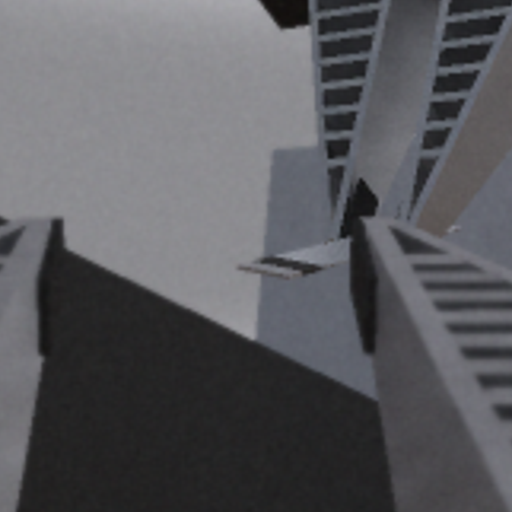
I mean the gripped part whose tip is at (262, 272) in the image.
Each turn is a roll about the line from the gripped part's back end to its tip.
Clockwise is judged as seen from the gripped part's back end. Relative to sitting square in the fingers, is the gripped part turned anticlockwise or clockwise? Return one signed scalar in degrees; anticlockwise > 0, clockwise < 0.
12

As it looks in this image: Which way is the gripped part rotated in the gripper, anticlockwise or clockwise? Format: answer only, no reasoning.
Clockwise

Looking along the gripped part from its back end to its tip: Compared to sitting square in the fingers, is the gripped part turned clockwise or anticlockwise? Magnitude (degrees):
12° anticlockwise
